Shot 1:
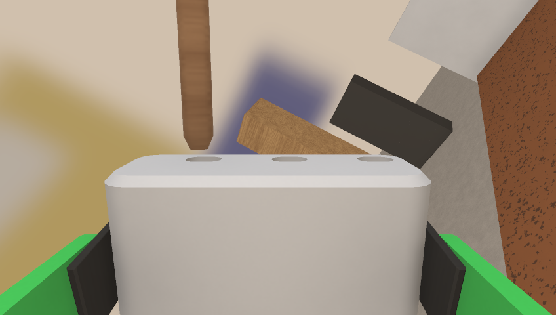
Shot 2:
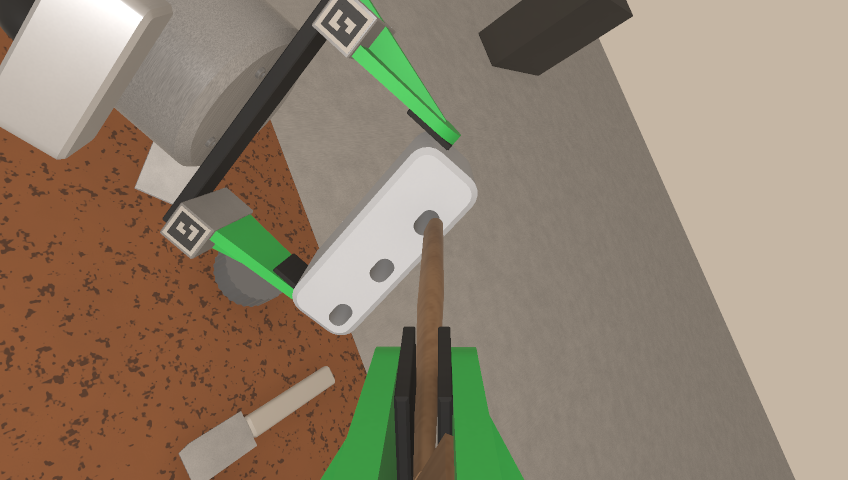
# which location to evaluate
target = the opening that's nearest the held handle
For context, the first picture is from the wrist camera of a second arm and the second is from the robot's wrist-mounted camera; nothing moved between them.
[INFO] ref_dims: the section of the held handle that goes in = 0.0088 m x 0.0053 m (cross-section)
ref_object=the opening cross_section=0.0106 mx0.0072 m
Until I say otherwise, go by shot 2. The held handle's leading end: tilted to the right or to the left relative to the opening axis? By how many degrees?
0.2 deg right
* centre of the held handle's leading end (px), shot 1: (199, 148)
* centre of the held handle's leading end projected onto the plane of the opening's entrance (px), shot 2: (433, 223)

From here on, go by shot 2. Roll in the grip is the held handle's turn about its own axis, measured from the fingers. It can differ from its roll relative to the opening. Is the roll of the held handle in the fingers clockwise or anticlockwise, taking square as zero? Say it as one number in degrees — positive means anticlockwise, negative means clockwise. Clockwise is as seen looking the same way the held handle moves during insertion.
-26.3

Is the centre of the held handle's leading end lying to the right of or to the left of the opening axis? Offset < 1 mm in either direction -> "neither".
right

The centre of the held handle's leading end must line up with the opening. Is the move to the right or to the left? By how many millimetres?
2.6 mm left
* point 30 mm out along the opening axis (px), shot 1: (198, 54)
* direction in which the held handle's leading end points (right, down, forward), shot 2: [0.03, -0.35, 0.94]
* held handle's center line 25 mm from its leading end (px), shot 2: (432, 251)
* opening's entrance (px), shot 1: (203, 159)
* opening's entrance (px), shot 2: (426, 222)
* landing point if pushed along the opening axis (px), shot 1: (199, 157)
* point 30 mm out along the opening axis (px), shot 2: (424, 253)

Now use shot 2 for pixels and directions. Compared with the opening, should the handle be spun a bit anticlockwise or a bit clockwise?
clockwise

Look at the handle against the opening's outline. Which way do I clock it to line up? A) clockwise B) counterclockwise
A
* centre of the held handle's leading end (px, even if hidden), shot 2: (433, 225)

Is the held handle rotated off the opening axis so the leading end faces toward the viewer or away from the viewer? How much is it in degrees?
0.3 deg toward
